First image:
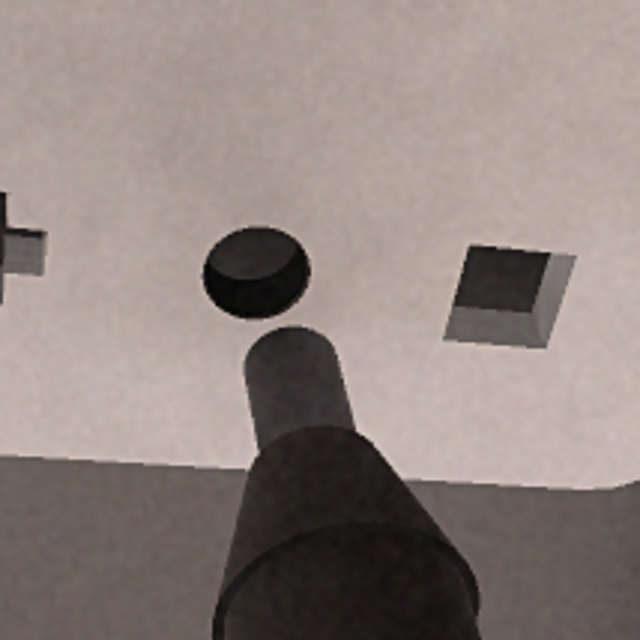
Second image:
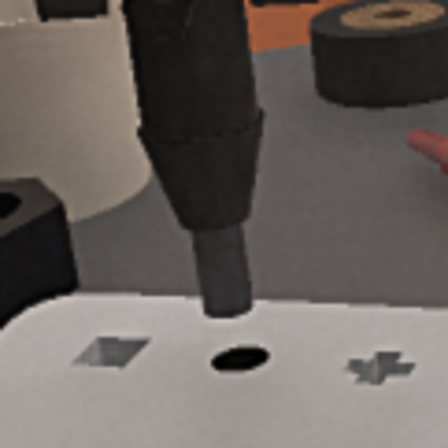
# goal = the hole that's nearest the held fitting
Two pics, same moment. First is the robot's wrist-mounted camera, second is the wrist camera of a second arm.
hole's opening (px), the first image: (256, 274)
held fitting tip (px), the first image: (290, 363)
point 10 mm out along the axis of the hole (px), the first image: (271, 349)
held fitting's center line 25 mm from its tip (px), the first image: (340, 590)
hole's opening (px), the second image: (239, 359)
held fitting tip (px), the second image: (228, 309)
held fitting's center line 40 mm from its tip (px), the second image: (188, 37)
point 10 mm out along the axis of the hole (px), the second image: (230, 294)
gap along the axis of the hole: 5.8 mm
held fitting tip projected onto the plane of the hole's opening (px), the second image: (234, 345)
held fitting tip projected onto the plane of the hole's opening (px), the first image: (281, 320)

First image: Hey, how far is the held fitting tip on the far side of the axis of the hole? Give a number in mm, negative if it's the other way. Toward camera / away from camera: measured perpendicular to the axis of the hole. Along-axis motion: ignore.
+4.7

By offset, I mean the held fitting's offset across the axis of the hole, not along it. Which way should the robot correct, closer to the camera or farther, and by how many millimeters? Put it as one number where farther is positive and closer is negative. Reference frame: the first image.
-4.7 mm

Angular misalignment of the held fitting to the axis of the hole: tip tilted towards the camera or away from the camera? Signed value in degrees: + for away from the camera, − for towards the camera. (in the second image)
-1
